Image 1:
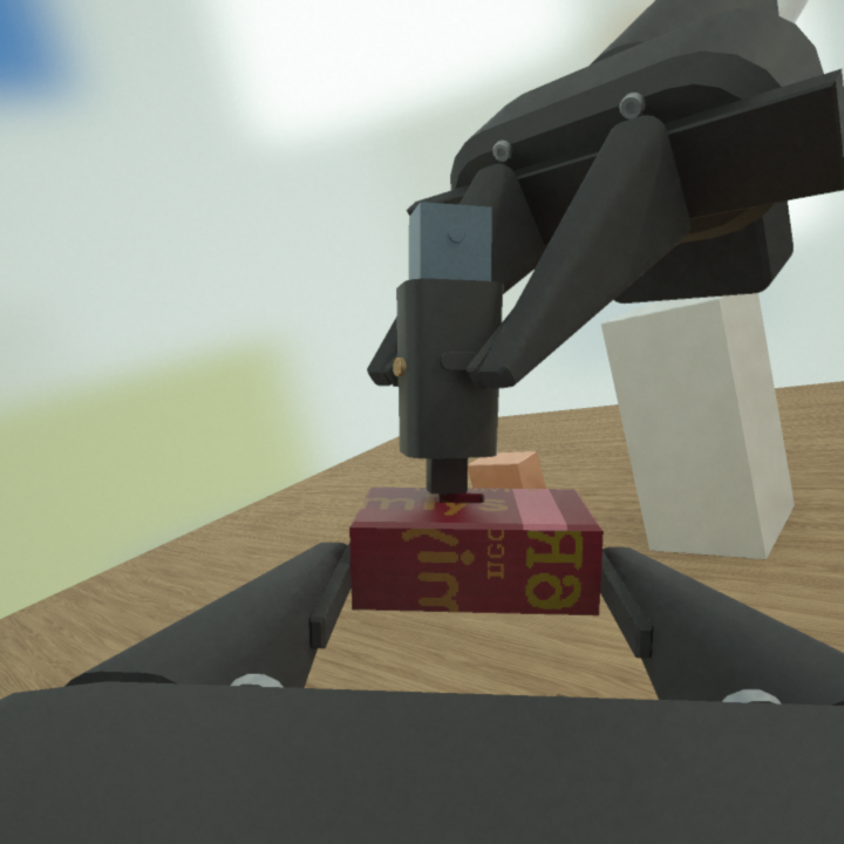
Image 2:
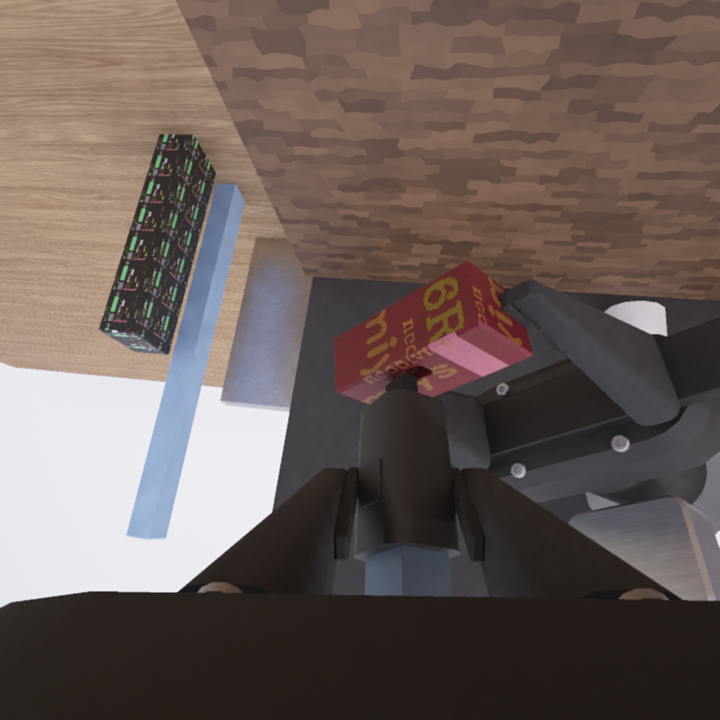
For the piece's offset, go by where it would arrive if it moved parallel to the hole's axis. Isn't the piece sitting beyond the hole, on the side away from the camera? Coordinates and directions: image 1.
Yes

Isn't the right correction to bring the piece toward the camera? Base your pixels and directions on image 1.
Yes

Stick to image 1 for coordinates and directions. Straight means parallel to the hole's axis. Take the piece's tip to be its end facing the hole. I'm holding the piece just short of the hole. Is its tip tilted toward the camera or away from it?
Toward the camera.

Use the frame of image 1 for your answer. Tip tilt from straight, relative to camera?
6.1° toward the camera.

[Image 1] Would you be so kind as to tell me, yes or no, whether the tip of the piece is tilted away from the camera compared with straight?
No

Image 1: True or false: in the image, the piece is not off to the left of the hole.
False
